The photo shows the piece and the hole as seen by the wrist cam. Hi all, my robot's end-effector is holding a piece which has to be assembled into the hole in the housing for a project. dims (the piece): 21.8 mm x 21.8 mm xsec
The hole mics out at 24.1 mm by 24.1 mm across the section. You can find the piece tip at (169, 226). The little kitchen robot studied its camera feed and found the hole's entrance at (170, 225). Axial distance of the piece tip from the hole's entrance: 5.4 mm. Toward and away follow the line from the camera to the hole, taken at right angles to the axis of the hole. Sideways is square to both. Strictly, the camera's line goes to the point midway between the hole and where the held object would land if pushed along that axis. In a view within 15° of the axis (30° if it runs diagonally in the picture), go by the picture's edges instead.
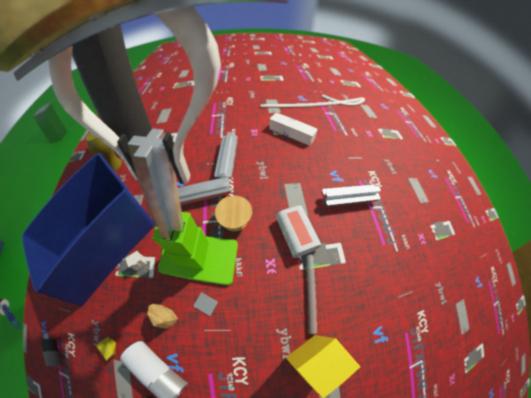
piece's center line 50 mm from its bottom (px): (157, 182)
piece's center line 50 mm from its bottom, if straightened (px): (142, 187)
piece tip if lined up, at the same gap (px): (168, 222)
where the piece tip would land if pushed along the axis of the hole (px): (172, 229)
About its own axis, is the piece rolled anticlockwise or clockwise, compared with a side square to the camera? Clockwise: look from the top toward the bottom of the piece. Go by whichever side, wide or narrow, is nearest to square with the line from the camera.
clockwise
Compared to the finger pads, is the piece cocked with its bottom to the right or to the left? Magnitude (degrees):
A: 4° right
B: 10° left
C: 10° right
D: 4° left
B
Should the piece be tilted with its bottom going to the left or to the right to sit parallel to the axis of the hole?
right
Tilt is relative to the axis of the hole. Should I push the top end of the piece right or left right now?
Left
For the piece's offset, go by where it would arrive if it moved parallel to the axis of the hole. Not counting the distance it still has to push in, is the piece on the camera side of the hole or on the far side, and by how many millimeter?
On the camera side, 3.6 mm.
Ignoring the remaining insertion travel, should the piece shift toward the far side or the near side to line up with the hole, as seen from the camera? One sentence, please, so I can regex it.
It should shift toward the far side.
